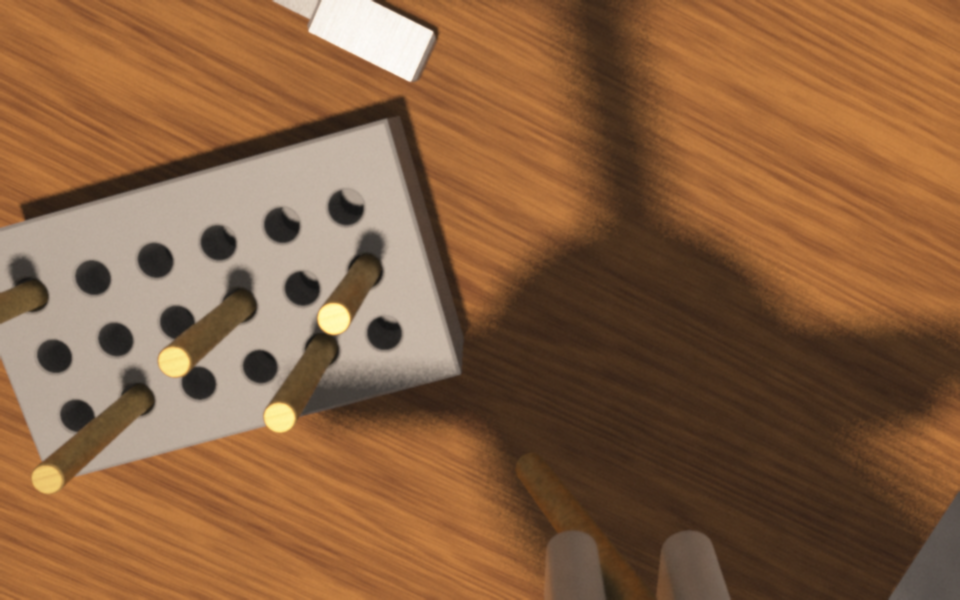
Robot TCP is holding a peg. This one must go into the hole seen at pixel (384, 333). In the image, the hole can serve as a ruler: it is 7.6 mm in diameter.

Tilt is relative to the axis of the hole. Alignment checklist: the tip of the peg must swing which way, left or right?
right
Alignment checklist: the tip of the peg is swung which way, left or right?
left
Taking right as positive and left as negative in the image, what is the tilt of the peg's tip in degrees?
-13°
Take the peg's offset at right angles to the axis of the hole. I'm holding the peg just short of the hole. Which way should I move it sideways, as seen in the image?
Left.
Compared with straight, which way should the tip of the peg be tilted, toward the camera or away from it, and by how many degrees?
Toward the camera, 2°
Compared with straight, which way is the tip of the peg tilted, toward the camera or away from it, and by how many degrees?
Away from the camera, 2°
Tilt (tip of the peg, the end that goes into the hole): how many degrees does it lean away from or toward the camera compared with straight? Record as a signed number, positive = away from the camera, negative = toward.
2°
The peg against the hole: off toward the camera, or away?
away
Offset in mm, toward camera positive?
-14 mm
